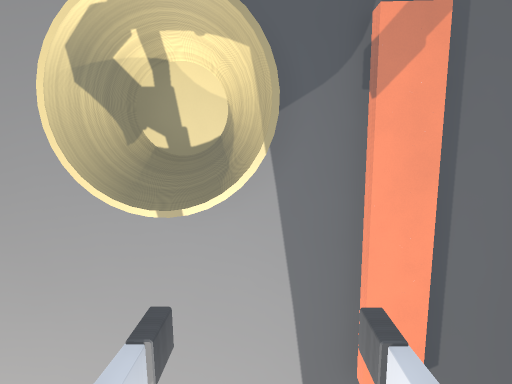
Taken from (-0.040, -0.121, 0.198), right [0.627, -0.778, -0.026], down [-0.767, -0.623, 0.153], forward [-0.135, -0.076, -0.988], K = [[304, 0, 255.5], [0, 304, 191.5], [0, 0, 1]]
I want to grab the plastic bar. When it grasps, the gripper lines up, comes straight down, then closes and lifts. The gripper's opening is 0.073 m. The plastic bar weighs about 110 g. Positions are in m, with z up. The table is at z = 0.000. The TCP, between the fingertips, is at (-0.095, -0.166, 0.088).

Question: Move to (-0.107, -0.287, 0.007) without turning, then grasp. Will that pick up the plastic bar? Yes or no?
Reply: Yes
